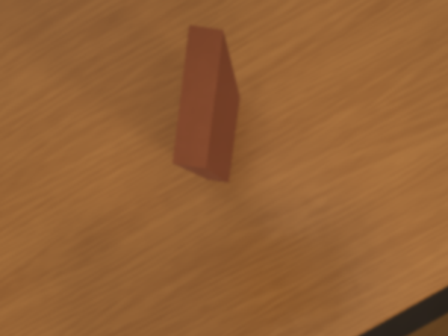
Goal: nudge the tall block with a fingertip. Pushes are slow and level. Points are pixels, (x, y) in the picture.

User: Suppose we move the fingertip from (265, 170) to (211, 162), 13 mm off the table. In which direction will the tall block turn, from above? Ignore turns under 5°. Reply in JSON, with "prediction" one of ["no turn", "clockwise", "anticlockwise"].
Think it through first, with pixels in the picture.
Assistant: In the picture, it goes mostly left.
The center of mass is at (213, 122). Projected to the push's height, it's at (221, 135).
The push's line passes below the center of mass.
Pushing left, below the center of mass, turns it clockwise.
Answer: {"prediction": "clockwise"}
